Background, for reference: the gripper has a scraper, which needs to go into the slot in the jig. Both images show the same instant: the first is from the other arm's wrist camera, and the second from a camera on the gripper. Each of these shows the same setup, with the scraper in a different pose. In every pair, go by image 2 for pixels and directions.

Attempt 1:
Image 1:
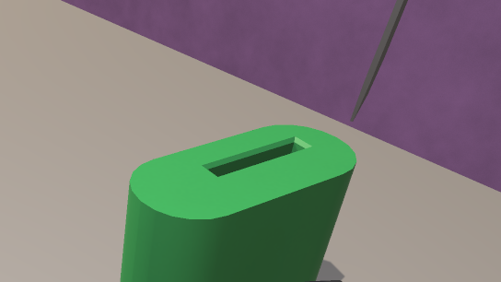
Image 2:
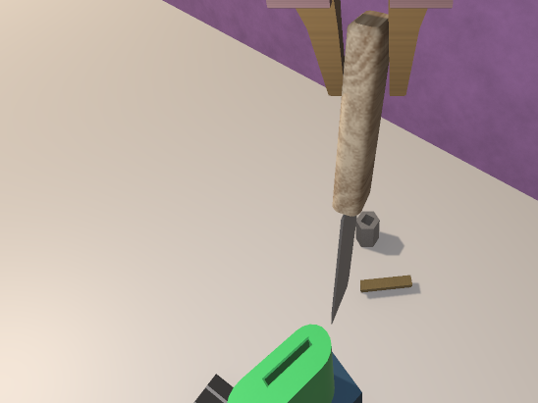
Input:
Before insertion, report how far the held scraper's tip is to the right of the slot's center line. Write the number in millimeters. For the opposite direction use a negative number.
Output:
25.3
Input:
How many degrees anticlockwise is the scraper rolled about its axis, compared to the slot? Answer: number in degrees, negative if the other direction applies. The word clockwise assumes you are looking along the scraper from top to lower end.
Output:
30
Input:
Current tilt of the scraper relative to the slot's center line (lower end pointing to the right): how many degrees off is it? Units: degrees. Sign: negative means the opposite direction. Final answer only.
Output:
-6
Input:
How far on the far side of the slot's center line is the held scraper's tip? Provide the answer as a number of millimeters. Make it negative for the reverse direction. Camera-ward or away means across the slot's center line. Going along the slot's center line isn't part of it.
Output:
16.8
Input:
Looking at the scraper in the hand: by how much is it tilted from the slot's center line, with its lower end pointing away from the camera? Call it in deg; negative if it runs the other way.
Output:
-3
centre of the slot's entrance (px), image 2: (289, 360)
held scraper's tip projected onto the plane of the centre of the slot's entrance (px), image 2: (339, 306)
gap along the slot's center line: 1.9 mm

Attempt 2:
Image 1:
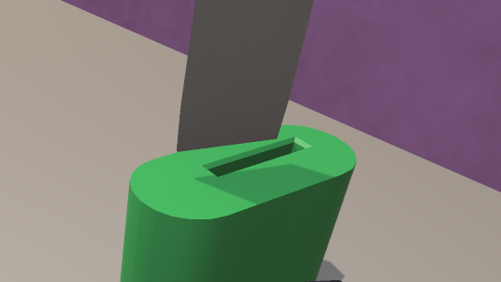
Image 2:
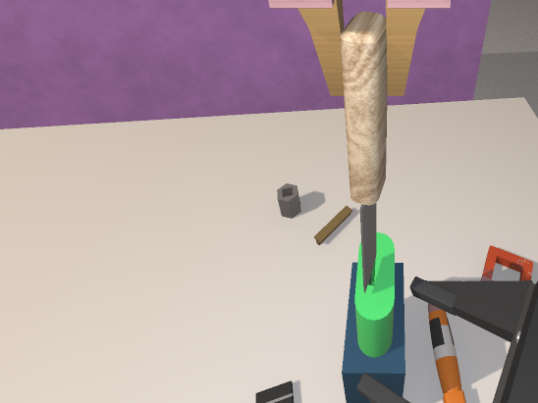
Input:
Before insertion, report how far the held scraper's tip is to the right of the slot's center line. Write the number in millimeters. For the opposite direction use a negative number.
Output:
-1.2
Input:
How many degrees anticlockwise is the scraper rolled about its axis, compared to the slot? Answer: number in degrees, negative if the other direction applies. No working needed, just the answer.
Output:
-14
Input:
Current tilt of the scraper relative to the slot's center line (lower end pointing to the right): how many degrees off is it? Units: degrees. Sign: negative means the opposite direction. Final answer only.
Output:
0
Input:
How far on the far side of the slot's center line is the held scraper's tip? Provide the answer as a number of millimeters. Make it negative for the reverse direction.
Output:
-7.8
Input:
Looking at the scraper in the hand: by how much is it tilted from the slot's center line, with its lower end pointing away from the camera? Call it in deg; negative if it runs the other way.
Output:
0
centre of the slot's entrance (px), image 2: (372, 263)
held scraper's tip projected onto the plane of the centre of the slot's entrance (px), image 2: (370, 278)
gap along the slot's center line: 4.0 mm
